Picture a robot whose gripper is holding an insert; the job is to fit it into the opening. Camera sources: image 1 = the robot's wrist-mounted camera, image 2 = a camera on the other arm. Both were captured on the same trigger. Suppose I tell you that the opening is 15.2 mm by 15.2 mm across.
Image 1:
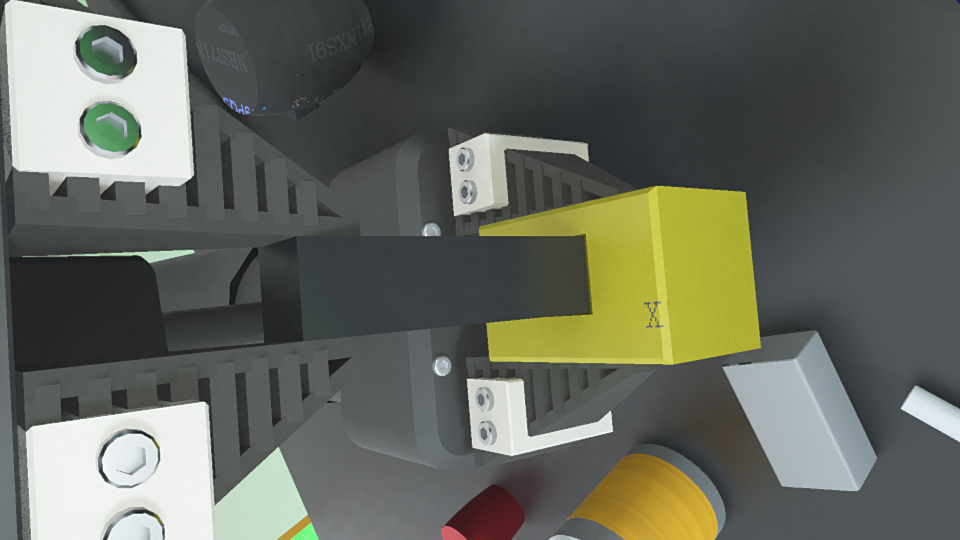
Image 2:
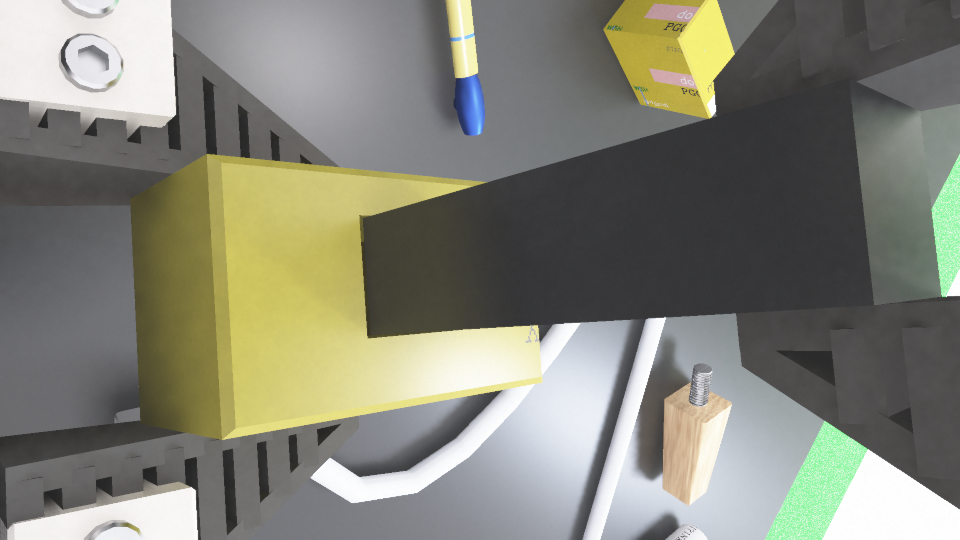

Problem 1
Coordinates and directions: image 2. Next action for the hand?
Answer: It's lined up and straight, so push it straight in.
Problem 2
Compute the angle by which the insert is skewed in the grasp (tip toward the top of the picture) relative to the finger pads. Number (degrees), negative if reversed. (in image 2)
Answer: 0
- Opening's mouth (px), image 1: [560, 277]
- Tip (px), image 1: [560, 277]
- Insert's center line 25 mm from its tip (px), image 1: [456, 282]
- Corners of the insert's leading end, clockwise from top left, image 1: [532, 245], [583, 235], [590, 312], [538, 315]
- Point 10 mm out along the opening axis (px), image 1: [522, 279]
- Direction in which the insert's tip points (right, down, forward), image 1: [0.78, -0.03, 0.62]
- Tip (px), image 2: [413, 275]
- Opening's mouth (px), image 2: [413, 275]
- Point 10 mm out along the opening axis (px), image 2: [463, 267]
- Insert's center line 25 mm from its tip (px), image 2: [558, 252]
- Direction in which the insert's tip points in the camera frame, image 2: [-0.67, 0.10, 0.73]
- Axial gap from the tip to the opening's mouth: 0.2 mm
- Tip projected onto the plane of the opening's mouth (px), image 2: [413, 275]
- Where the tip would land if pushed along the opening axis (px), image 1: [560, 277]
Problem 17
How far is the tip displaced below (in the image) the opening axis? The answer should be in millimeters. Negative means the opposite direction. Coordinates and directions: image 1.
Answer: 0.0
